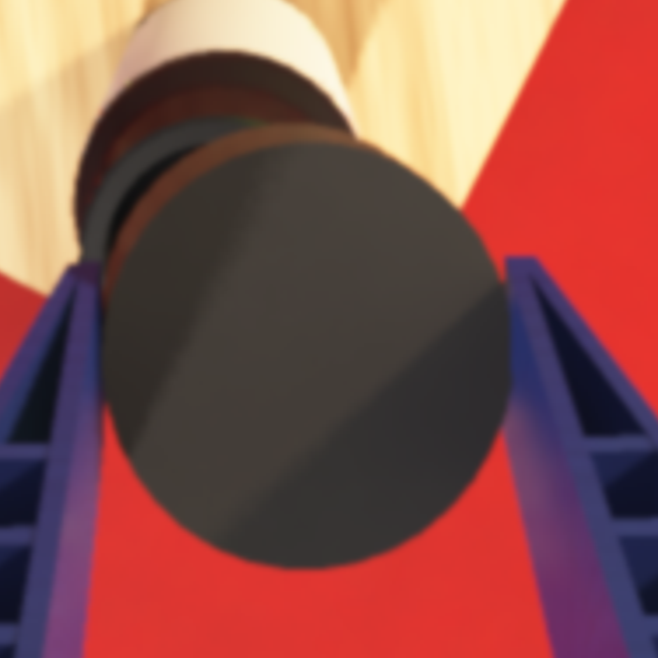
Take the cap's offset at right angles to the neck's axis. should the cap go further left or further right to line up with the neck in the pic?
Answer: further left
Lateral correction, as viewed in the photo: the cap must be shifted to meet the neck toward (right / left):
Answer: Left
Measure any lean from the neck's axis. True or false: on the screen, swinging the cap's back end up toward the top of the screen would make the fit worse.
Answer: True
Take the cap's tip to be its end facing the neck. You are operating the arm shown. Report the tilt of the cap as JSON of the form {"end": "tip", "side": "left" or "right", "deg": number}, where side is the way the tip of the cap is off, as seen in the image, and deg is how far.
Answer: {"end": "tip", "side": "left", "deg": 5}
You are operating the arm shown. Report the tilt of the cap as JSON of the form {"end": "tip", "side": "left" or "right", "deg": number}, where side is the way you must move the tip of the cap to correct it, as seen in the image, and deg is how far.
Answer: {"end": "tip", "side": "right", "deg": 5}
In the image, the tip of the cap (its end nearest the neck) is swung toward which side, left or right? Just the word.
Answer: left
